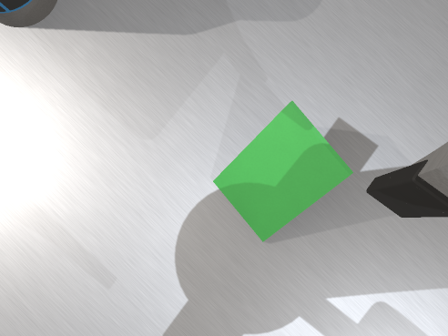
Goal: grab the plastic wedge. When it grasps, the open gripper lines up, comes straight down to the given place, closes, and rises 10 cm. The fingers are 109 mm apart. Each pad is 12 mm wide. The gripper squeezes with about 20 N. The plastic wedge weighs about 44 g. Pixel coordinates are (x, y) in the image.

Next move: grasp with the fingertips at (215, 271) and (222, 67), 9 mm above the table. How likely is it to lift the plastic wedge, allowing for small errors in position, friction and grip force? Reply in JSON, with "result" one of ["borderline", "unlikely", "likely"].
{"result": "unlikely"}
